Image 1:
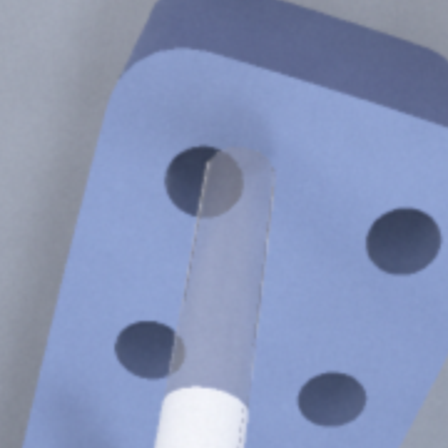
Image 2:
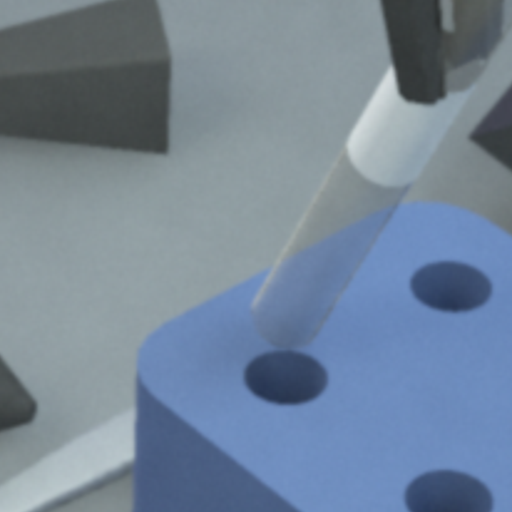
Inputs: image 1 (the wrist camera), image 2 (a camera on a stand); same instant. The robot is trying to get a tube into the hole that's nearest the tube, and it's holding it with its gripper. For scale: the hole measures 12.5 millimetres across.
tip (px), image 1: x=241, y=169
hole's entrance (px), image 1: x=204, y=182
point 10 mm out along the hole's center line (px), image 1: x=199, y=210
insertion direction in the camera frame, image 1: [0.07, -0.48, 0.88]
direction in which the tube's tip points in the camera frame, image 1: [0.13, -0.76, 0.63]
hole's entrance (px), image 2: x=285, y=377
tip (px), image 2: x=283, y=321
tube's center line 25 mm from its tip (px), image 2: x=341, y=225
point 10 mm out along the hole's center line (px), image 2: x=289, y=325
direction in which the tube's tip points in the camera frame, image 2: [-0.23, 0.50, 0.83]
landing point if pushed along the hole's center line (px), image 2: x=281, y=345
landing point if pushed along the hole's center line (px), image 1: x=242, y=157
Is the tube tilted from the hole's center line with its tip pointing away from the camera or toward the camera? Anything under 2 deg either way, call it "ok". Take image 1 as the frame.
toward
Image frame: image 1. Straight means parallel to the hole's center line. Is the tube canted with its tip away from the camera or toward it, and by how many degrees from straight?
Tip toward the camera, 22°
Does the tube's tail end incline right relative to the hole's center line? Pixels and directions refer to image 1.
no
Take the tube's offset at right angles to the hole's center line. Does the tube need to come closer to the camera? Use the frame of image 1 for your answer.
No.
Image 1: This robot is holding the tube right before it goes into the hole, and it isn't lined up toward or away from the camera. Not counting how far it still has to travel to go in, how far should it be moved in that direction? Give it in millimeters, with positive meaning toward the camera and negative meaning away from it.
-5.0 mm
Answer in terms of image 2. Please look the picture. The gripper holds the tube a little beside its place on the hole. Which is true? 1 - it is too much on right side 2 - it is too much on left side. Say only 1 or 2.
2
